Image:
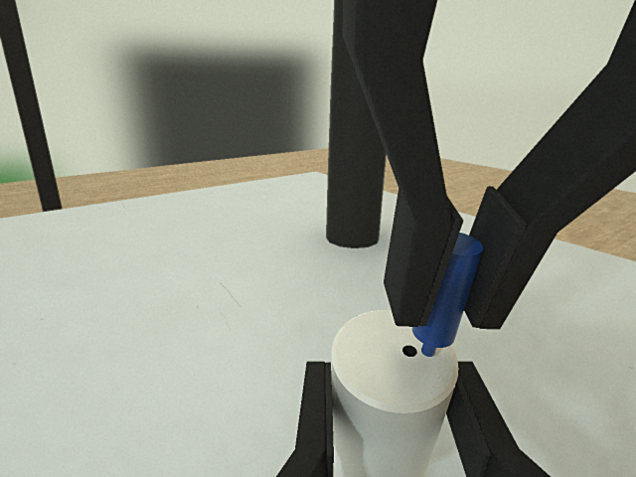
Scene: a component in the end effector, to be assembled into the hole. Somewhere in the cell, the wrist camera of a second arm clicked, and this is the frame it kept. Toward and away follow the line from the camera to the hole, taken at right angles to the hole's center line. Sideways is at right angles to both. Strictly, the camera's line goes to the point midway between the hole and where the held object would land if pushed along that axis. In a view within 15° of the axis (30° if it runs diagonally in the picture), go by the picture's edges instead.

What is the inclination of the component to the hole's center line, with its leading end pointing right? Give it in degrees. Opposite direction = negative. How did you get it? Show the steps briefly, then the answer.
Leading end at (427, 351)
30 mm back along its center line: (452, 261)
If it were straight, that would be at (448, 268)
The difference has a component of 3.0 px right
At about 4.44 px/mm, that's 3.0 / 4.44 = 0.7 mm
Its tail end leans asin(0.7 / 30) = 1° that way, so its leading end points left
Answer: -1
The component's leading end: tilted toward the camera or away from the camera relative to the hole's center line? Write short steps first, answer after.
If it were straight, the component would be seen about 41° from end-on
It's seen about 48° from end-on
Its tail end leans 48 - 41 = 7° away from the camera, so its leading end points toward the camera
Answer: Toward
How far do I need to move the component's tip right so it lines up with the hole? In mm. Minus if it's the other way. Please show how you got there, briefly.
Leading end at (427, 351), hole at (409, 350)
Gap along the axis ≈ 3.1 mm
Pushed straight in, it lands at (426, 359)
Its miss has a component of 17.9 px right
Scale that way ≈ 3.67 px/mm
Offset = 17.9 / 3.67 = 4.9 mm
Answer: -4.9
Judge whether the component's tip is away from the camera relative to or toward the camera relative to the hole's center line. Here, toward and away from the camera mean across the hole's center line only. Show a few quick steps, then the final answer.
Leading end at (427, 351), hole at (409, 350)
Gap along the axis ≈ 3.1 mm
Pushed straight in, it lands at (426, 359)
Its miss has a component of 3.3 px toward the camera
Scale that way ≈ 2.75 px/mm
Offset = 3.3 / 2.75 = 1.2 mm
Answer: Toward
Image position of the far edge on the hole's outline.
(411, 345)
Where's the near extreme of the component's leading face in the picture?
(427, 356)
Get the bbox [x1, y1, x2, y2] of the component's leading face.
[421, 346, 434, 357]
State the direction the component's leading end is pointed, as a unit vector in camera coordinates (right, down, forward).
[-0.06, 0.86, 0.50]
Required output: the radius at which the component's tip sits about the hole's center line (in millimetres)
5.0
